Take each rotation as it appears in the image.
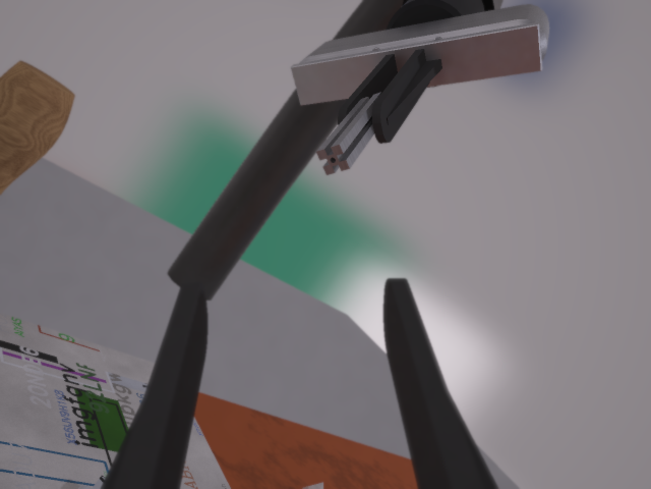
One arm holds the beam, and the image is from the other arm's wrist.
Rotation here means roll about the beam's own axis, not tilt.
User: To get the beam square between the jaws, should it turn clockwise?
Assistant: yes
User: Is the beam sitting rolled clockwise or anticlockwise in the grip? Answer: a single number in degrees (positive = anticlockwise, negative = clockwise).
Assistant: 10
